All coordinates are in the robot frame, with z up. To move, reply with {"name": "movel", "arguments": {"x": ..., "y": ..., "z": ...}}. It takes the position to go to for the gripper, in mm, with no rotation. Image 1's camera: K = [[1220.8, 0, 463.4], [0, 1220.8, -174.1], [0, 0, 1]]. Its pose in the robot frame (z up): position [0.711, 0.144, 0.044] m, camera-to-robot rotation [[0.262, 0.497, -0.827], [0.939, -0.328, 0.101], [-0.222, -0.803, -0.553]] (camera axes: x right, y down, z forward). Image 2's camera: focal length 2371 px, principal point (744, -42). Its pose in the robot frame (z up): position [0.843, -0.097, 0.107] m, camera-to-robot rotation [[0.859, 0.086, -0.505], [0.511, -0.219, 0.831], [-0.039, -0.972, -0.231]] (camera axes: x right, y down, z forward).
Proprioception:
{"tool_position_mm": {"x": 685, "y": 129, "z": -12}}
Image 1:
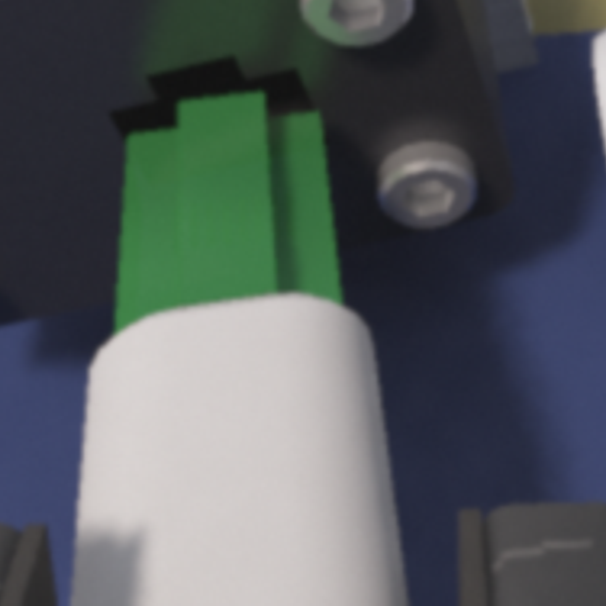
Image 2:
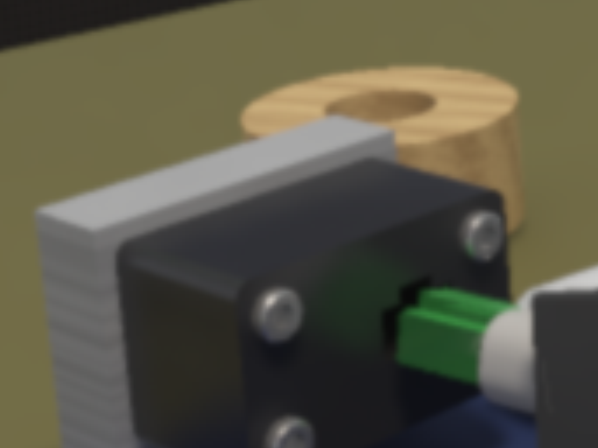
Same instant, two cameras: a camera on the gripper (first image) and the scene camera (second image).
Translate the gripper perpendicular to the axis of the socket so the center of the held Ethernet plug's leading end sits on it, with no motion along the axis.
{"name": "movel", "arguments": {"x": 685, "y": 129, "z": -11}}
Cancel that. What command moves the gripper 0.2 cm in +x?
{"name": "movel", "arguments": {"x": 687, "y": 129, "z": -12}}
